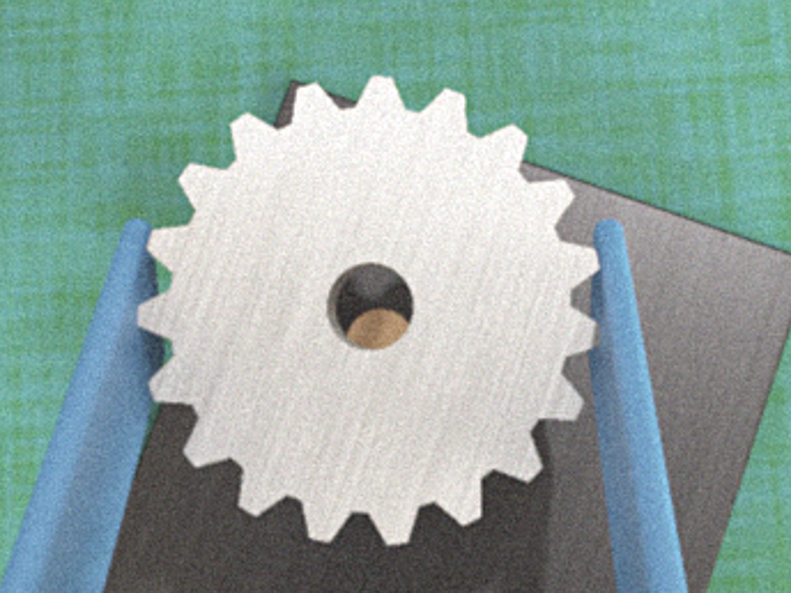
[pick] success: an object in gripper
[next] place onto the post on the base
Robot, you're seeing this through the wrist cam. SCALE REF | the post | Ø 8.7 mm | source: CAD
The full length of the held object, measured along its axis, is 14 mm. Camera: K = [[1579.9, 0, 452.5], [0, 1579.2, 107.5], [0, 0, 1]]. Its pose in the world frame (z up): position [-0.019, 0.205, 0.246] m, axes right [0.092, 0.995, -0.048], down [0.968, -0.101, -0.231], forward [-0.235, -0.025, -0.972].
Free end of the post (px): [380, 343]
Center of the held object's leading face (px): [376, 308]
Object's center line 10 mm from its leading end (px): [371, 306]
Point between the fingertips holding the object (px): [375, 288]
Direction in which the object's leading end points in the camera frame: [0.00, 0.14, 0.99]
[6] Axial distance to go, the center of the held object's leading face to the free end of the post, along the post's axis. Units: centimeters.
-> Hard to tell when looking along the axis: about 0.00 to 2.00 cm. A side view would help.
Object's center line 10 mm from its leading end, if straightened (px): [367, 298]
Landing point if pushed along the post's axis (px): [386, 319]
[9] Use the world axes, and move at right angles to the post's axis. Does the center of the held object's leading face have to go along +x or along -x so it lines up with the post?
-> +x
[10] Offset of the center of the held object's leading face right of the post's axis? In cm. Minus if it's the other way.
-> 0.08
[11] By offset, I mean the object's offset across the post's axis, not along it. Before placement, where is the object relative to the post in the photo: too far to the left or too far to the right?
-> It's too far to the right.
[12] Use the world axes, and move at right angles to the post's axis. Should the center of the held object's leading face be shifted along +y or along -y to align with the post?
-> -y
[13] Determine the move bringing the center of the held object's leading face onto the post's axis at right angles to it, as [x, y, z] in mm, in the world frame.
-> [3.0, -1.1, 0.0]
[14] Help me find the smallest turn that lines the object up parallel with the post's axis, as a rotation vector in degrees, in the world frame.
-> [2, -6, 0]
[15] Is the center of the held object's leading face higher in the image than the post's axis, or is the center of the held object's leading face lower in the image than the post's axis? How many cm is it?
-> 0.31 cm higher
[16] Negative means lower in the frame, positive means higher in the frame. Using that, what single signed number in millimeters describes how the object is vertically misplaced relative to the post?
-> +3.1 mm
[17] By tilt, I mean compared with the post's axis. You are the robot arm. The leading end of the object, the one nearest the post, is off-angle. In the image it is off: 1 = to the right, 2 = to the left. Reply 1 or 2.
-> 2
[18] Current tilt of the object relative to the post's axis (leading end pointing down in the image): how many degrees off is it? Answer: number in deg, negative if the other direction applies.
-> -5.5
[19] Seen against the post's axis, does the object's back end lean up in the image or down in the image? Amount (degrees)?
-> 5.5° down
